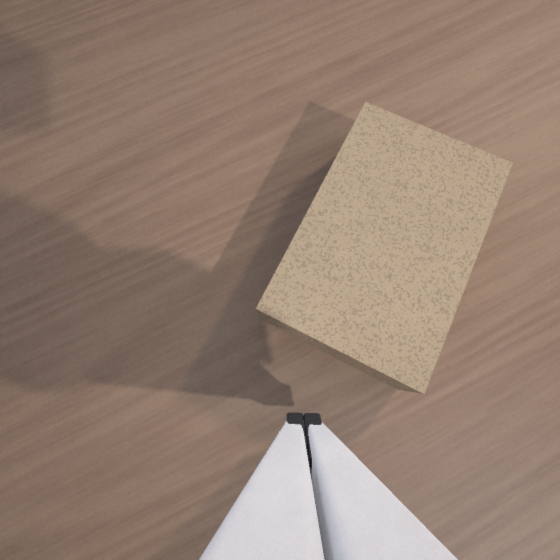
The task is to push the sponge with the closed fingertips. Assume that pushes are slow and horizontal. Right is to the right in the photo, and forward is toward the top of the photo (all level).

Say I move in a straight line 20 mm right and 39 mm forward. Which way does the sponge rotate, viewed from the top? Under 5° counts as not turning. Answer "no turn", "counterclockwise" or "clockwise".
no turn

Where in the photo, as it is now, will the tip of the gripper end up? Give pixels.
[347, 323]

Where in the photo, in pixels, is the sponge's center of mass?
[381, 244]

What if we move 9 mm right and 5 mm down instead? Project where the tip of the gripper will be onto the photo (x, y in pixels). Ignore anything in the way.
[325, 419]
